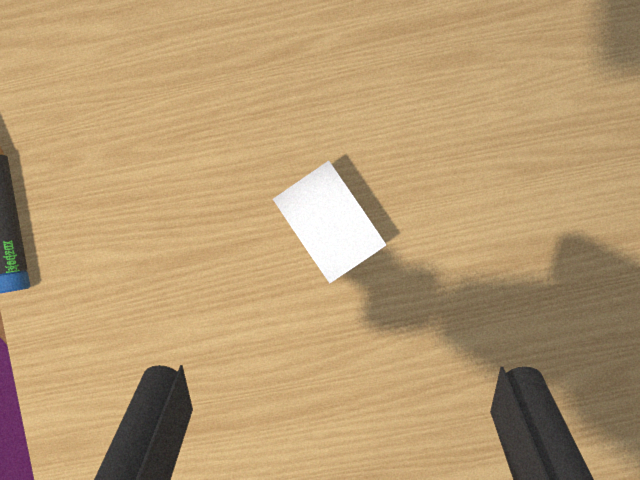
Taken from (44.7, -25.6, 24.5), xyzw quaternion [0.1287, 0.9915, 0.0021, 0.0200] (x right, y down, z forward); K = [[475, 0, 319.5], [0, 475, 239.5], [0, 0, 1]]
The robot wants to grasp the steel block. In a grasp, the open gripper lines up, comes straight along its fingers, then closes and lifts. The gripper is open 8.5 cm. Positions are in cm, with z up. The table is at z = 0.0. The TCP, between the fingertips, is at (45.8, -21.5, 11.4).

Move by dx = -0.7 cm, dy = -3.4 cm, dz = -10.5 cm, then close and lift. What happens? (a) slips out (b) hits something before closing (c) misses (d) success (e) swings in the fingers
d

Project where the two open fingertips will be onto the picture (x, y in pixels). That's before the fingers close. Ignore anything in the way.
(251, 252) and (422, 251)

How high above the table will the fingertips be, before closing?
0.9 cm

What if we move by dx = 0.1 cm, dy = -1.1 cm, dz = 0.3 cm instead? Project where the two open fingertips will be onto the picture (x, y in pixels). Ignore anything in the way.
(171, 351) and (484, 352)

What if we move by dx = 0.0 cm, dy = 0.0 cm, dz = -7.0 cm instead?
(239, 335) and (440, 335)
